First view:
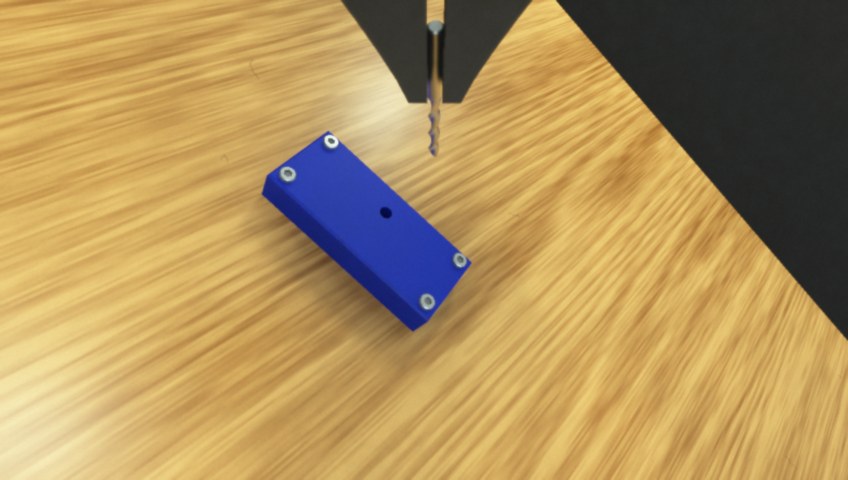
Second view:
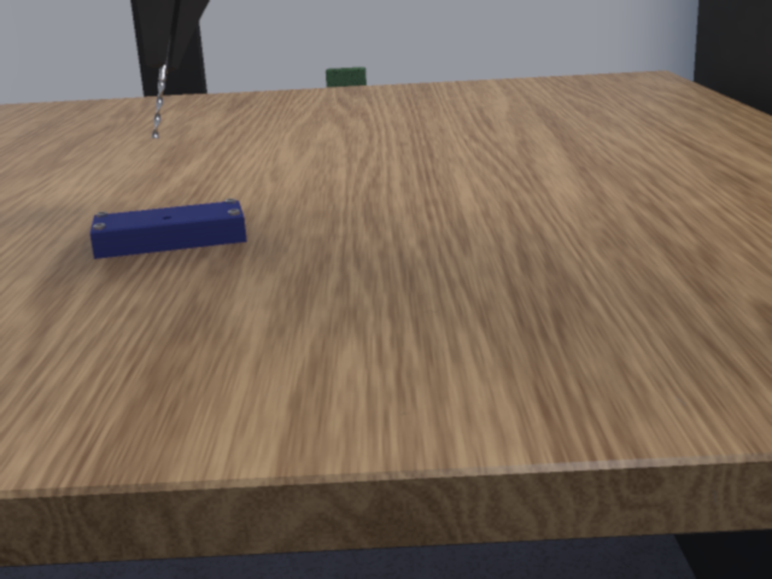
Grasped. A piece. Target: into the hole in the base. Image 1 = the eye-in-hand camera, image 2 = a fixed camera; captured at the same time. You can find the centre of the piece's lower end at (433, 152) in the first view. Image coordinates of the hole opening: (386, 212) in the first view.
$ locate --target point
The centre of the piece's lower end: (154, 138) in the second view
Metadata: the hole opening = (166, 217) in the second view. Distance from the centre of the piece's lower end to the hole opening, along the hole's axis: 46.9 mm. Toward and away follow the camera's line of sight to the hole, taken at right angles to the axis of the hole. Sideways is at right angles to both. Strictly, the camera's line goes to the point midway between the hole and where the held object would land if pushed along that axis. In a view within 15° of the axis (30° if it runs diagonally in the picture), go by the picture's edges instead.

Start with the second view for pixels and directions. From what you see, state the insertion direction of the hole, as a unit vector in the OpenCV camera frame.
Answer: [0.05, 0.94, 0.35]
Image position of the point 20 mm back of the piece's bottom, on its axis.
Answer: (159, 104)
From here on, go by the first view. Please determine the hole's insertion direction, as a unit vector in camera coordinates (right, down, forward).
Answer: [-0.41, 0.42, 0.81]
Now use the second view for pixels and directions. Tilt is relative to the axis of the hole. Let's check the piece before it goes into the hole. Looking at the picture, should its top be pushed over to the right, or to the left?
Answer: Left
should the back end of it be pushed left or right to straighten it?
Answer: left
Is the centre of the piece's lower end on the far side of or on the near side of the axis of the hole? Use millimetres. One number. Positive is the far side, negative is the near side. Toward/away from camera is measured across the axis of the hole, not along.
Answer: 0
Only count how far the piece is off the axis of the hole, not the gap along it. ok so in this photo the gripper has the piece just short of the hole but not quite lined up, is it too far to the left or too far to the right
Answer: too far to the left
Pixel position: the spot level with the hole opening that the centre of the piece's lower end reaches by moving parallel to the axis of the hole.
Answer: (165, 217)
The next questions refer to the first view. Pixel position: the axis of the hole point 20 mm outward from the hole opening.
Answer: (403, 189)
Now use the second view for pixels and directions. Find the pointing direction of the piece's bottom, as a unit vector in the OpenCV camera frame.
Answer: [-0.10, 0.99, -0.08]
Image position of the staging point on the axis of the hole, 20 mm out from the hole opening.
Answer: (162, 184)
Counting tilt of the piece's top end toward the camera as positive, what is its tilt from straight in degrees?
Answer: -22.9°
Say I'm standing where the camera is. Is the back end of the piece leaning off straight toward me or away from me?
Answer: Away
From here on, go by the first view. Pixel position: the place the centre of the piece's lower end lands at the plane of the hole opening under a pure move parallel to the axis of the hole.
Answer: (386, 214)
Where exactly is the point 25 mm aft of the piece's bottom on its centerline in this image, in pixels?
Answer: (434, 112)
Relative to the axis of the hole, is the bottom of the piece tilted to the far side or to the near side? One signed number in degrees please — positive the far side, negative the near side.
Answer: 21.5
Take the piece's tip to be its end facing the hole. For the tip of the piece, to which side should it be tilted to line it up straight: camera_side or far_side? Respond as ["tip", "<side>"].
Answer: ["tip", "camera_side"]
